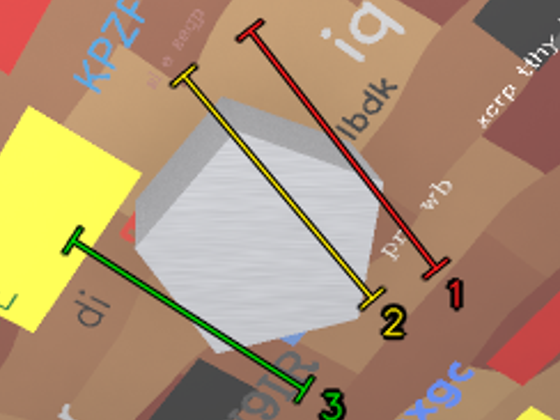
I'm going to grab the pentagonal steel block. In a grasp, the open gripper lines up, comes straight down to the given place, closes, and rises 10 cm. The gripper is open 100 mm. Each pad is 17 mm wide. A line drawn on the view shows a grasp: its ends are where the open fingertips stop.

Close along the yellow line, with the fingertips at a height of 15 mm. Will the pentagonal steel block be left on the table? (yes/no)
no
